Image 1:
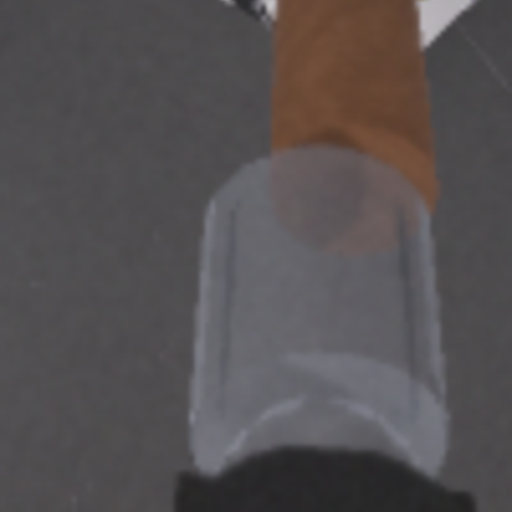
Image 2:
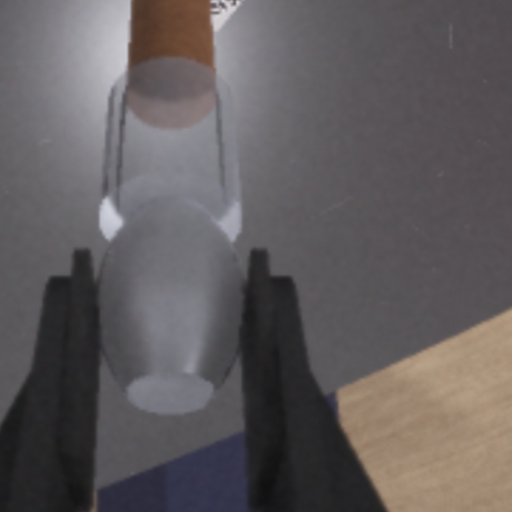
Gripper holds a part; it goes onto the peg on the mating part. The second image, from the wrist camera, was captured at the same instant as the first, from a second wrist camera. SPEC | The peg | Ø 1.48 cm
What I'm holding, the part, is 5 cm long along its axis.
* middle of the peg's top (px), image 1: (353, 193)
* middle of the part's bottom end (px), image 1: (317, 233)
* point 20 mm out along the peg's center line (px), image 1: (359, 355)
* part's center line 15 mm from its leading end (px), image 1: (318, 359)
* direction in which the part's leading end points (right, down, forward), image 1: [0.00, -0.78, 0.62]
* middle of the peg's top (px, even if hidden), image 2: (171, 96)
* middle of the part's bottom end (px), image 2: (170, 104)
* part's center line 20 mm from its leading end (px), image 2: (170, 201)
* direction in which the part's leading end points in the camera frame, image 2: [0.00, -0.78, 0.62]
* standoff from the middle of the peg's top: 6 mm
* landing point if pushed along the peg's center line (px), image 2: (170, 81)
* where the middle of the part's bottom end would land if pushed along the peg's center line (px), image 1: (317, 190)

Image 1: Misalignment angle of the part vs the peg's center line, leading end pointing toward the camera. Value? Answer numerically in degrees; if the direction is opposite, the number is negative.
0.0

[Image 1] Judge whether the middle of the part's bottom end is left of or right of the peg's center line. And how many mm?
left, 3 mm

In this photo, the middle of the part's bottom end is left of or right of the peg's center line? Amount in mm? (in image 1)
left, 3 mm
